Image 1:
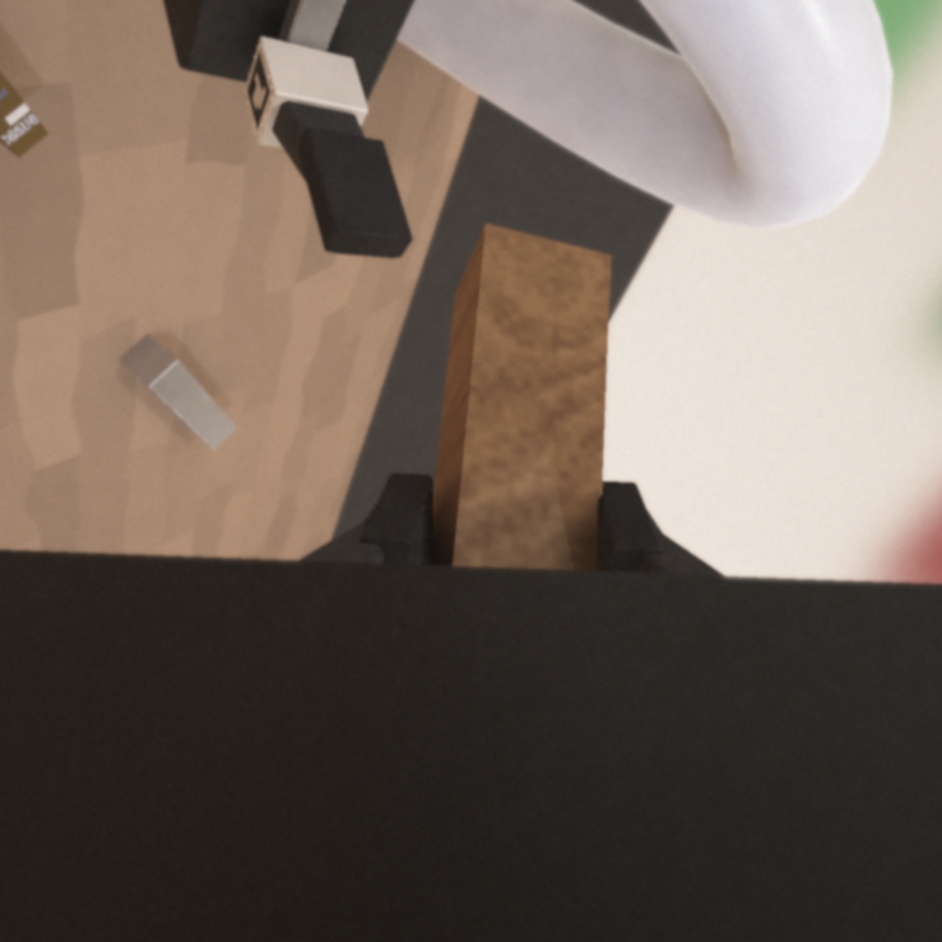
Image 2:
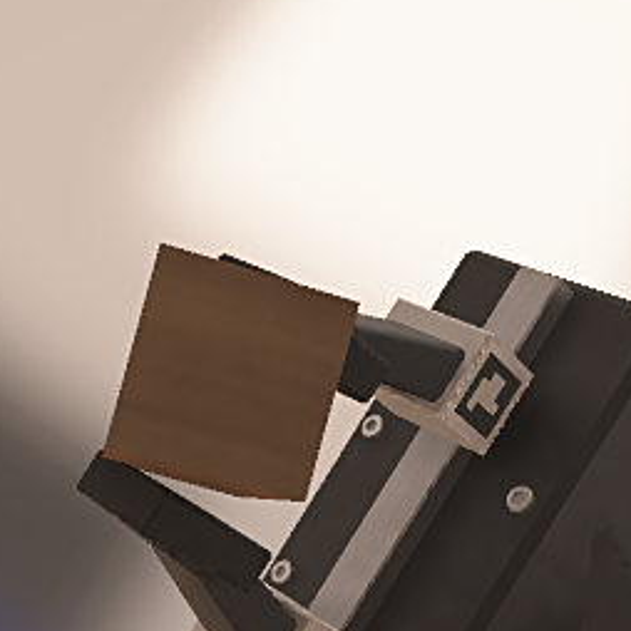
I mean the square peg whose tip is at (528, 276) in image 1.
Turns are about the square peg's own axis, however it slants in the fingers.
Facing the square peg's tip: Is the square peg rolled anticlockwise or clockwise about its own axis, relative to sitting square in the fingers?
anticlockwise
